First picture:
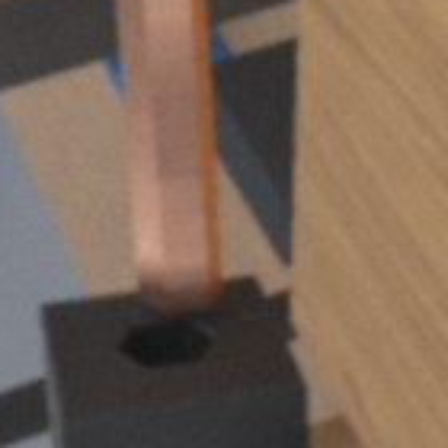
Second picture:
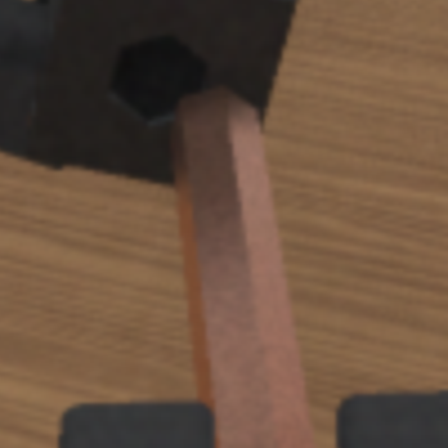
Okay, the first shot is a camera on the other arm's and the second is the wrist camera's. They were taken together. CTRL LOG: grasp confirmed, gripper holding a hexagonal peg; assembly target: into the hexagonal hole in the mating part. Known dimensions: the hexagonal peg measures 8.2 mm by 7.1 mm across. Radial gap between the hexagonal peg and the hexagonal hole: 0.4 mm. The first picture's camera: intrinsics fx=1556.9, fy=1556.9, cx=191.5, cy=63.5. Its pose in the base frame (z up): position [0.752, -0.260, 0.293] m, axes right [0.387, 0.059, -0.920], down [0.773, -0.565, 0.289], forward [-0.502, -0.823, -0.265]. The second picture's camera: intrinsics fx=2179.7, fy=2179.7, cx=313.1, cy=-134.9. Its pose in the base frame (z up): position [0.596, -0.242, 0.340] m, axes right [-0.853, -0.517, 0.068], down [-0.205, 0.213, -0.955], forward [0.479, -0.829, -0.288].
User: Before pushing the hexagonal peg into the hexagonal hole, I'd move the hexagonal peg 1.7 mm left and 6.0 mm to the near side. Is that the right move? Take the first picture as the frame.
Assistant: No. Swing the hexagonal peg's back end 4.7° to the near side, pivoting on its leading end. Then make that move, and slide it straight in.
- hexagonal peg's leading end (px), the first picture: [181, 295]
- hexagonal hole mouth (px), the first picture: [166, 340]
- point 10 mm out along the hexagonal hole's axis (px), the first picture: [160, 245]
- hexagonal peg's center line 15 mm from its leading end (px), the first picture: [171, 149]
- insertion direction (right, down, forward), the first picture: [0.05, 0.93, 0.37]
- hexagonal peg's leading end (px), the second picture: [213, 123]
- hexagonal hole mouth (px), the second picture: [158, 80]
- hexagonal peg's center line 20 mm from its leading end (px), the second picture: [231, 253]
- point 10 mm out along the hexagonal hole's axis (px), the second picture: [155, 138]
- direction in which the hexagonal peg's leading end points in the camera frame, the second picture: [-0.12, -0.43, 0.90]
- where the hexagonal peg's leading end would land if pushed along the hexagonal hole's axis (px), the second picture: [213, 116]
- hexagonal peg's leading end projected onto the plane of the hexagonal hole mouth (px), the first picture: [182, 306]
